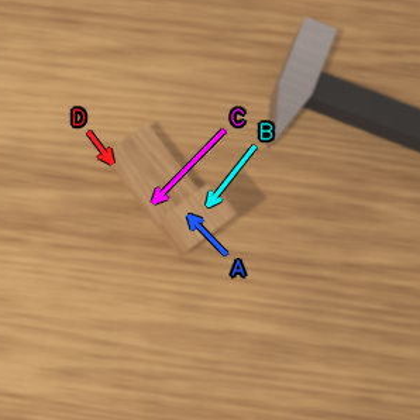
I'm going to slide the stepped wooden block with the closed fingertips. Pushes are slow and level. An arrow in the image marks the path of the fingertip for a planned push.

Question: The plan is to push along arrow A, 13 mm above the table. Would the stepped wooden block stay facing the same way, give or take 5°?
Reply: Yes.
